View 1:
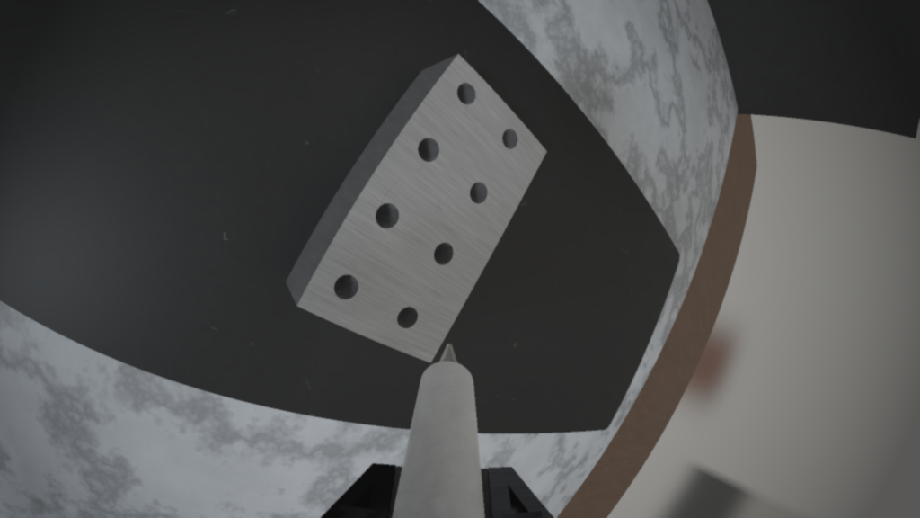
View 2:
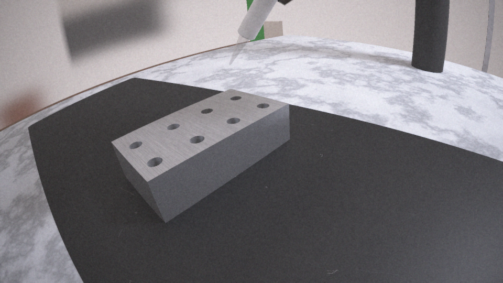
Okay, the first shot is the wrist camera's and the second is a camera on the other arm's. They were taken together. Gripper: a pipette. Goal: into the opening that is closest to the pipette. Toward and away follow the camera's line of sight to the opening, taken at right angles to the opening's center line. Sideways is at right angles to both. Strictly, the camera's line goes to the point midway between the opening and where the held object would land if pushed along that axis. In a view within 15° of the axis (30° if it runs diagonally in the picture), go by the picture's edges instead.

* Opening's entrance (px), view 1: (407, 317)
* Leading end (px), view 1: (449, 346)
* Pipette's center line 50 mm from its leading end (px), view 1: (442, 451)
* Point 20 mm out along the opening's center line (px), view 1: (436, 339)
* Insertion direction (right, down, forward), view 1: [-0.57, -0.21, 0.80]
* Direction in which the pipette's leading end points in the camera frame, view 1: [0.00, -0.14, 0.99]
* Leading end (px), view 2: (229, 64)
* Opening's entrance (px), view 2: (235, 98)
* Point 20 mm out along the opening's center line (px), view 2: (232, 71)
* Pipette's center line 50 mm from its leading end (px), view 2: (265, 0)
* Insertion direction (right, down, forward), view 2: [0.09, 0.86, 0.51]
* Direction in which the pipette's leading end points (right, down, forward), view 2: [-0.46, 0.64, 0.61]
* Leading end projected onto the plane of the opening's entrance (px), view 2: (234, 98)
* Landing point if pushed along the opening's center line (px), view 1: (411, 317)

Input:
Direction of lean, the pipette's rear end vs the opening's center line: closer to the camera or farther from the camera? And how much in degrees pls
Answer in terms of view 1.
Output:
Closer, 30°

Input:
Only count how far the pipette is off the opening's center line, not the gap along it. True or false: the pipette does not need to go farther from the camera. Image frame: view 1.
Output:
True

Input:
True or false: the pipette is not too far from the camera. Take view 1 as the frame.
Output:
False

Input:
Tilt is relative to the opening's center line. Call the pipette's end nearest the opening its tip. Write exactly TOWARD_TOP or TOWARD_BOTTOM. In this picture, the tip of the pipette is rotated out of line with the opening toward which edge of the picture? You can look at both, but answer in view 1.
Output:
TOWARD_TOP

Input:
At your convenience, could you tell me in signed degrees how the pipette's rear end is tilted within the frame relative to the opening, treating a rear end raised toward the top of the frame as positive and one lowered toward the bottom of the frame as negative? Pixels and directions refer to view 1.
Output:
-19°

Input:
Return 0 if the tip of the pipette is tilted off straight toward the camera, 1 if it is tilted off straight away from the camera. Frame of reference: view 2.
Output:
1

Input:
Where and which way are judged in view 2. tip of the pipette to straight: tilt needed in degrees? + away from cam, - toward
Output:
-17°

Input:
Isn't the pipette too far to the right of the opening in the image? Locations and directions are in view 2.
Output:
No

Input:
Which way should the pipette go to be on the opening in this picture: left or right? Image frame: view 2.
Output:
right
